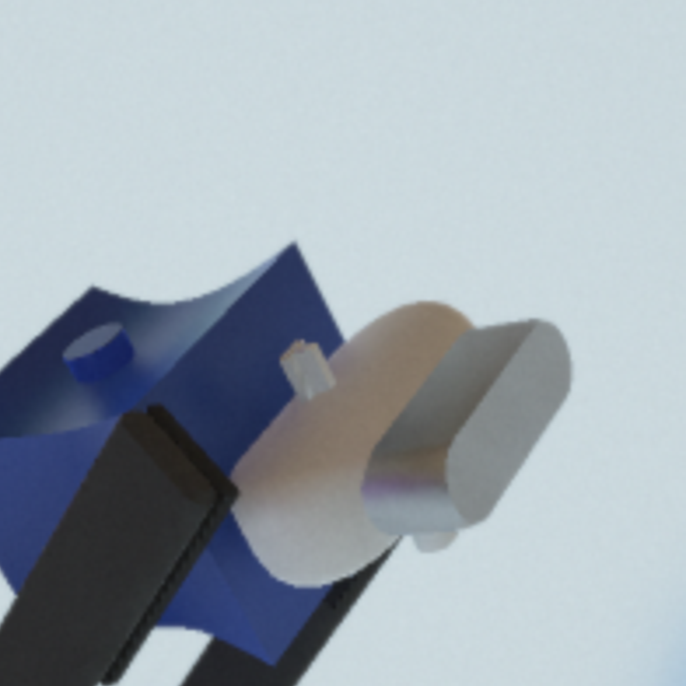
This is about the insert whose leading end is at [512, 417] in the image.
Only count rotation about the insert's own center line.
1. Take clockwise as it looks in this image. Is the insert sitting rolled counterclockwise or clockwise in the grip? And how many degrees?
counterclockwise, 27.6 deg

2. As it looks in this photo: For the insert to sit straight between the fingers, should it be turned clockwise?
yes

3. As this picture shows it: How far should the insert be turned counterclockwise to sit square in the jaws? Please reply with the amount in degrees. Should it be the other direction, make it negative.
-27.6
